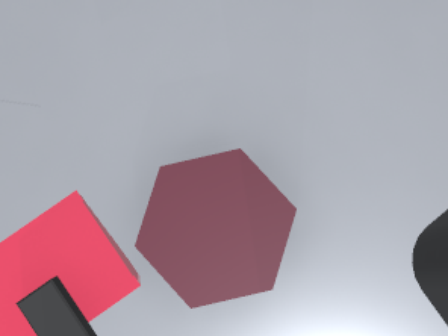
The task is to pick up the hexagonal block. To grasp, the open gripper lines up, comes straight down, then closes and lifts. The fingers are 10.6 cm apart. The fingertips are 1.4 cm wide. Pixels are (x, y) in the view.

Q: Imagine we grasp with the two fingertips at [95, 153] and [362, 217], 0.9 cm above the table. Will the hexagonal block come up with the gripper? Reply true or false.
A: true
